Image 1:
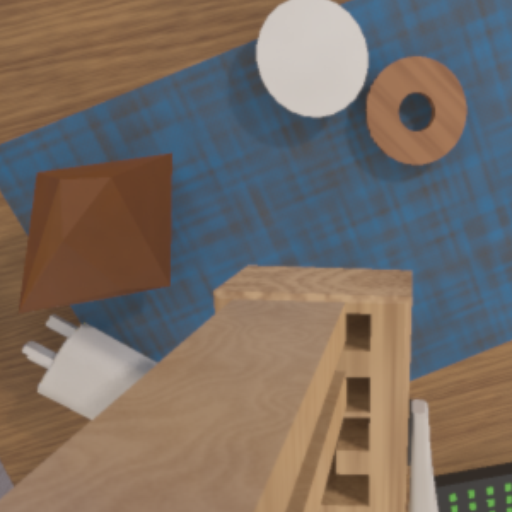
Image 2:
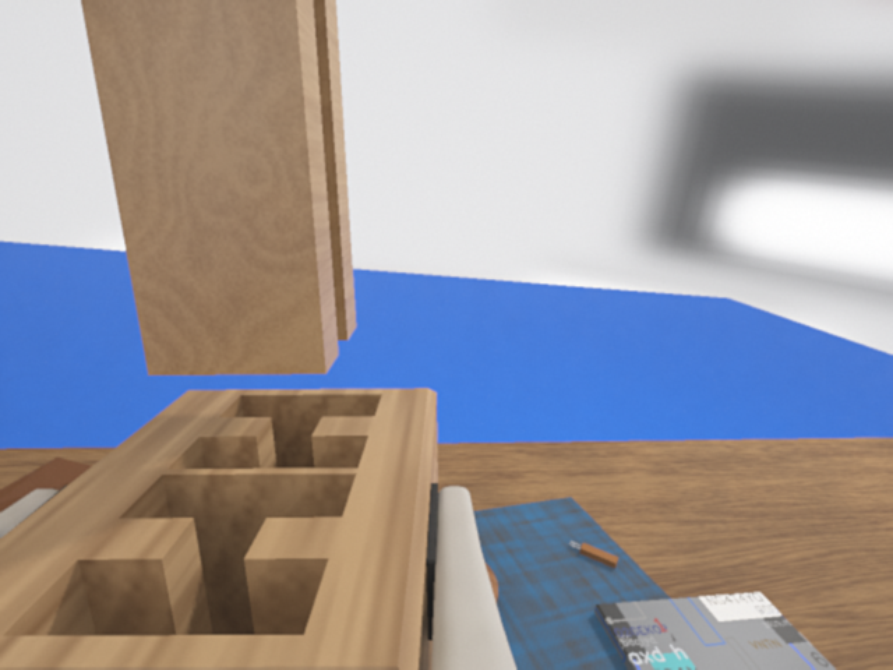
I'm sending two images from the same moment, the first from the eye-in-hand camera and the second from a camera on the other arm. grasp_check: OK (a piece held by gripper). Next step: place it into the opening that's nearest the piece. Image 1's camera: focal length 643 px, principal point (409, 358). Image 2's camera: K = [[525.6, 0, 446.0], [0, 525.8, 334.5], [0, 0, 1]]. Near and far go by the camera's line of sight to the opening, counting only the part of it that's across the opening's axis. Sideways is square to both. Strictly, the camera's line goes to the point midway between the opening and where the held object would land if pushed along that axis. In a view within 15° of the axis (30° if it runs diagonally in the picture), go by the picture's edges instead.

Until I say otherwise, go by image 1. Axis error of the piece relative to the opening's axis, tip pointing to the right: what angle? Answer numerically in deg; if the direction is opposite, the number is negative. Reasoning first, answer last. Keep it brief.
Tip at (290, 354)
50 mm back along its center line: (256, 412)
If it were straight, that would be at (257, 412)
The difference has a component of 0.0 px to the left
At about 3.77 px/mm, that's 0.0 / 3.77 = 0.0 mm
Its tail end leans asin(0.0 / 50) = 0° that way
Answer: 0
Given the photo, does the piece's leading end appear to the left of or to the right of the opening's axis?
Left
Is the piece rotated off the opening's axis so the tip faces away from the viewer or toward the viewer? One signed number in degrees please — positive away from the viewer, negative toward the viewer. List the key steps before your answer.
If it were straight, the piece would be seen about 21° from end-on
It's seen about 21° from end-on
Its tail end leans 21 - 21 = 0°
Answer: 0
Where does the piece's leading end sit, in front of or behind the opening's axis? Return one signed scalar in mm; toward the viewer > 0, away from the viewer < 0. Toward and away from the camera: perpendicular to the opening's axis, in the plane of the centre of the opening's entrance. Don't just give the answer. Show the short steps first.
Image 1: tip at (290, 354), opening at (318, 363)
Image 2: tip at (266, 347), opening at (290, 426)
Let g be the gap along the axis, d the offset away from image 1's camera, and s the offset to the right in image 1
s ≈ -10.0 mm
In image 1 it looks 0.9 mm out along the axis: 0.35 g + 0.93 d + 0.05 s = 0.9
In image 2 it looks 19.7 mm out along the axis: 0.91 g - 0.29 d - 0.3 s = 19.7
Solving: g = 16.8 mm, d = -4.8 mm
Answer: 4.8
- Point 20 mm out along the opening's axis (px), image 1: (310, 381)
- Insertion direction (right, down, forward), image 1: [0.01, -0.32, 0.95]
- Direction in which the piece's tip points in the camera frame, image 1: [0.01, -0.32, 0.95]
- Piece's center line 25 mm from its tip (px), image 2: (255, 245)
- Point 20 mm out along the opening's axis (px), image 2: (282, 345)
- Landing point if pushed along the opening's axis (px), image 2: (273, 411)
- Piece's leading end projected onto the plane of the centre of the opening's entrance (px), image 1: (299, 340)
